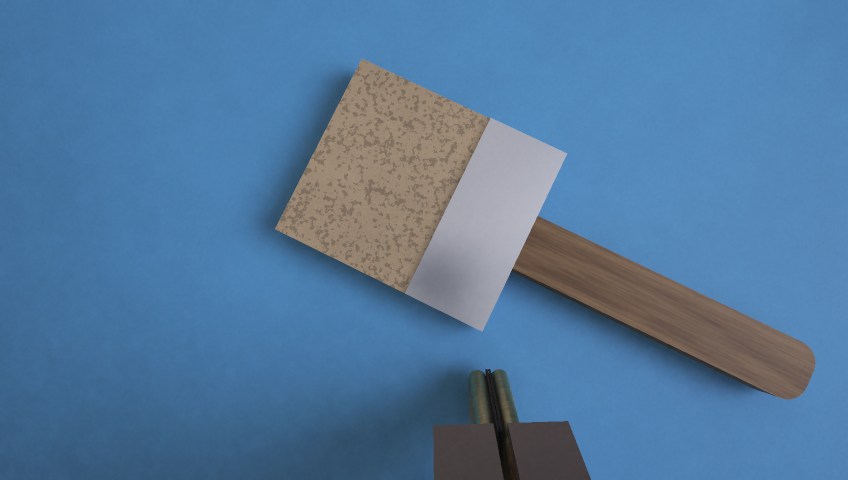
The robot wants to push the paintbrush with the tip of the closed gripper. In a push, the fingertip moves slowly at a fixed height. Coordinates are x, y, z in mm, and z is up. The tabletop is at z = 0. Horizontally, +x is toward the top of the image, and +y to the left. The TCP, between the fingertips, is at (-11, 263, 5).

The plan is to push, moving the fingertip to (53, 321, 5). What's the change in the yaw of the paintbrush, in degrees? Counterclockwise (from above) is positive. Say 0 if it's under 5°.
-12
